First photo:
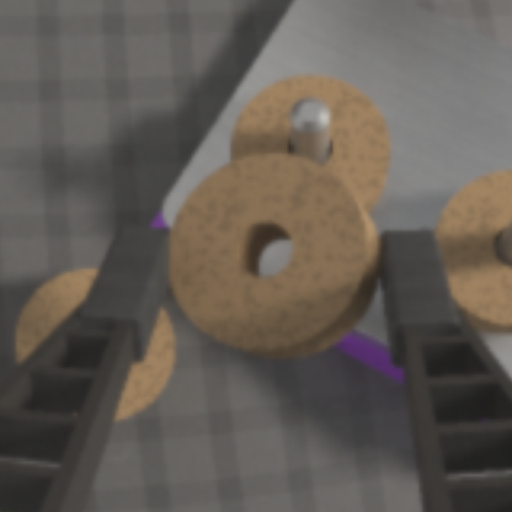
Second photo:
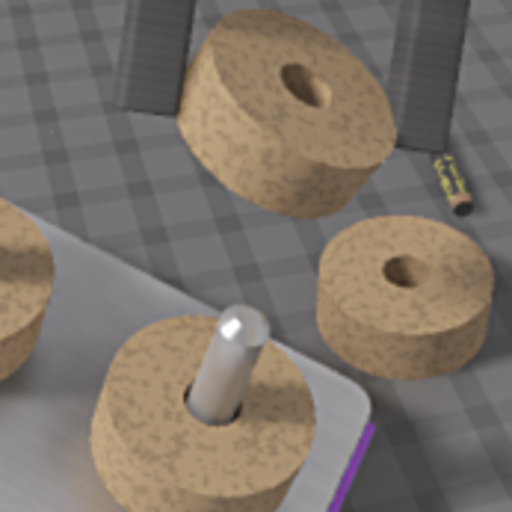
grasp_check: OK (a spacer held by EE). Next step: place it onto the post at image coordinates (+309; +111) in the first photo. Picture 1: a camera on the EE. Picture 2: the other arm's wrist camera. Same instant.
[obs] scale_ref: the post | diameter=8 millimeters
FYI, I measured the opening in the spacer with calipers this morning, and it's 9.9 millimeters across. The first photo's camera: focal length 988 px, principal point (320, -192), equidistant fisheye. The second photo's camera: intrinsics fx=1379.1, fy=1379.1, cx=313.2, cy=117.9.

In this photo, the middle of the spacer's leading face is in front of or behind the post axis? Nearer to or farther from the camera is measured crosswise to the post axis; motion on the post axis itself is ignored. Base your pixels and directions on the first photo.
in front
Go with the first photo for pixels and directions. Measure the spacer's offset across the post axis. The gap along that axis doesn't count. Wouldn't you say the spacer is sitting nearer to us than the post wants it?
Yes
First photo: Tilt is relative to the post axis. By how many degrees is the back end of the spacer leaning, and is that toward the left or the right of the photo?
14°, toward the left.
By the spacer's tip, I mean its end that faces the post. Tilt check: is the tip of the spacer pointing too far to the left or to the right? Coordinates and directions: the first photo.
right
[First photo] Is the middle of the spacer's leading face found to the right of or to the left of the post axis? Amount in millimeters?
left, 6.5 mm
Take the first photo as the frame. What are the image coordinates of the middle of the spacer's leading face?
(285, 265)
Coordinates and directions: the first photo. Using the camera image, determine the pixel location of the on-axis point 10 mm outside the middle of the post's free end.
(309, 93)
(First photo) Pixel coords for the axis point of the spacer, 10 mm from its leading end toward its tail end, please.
(269, 253)
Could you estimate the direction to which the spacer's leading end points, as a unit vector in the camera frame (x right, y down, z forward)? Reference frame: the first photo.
[0.24, 0.61, 0.75]
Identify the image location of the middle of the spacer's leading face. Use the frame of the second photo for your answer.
(266, 137)
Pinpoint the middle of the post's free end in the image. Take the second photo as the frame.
(248, 317)
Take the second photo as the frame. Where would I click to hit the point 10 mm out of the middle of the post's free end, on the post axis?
(266, 276)
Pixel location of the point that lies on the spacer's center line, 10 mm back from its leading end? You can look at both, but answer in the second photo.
(296, 97)
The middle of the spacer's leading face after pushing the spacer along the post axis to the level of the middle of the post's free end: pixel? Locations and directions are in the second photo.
(254, 166)
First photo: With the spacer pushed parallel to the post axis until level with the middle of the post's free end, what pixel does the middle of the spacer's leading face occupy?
(286, 272)
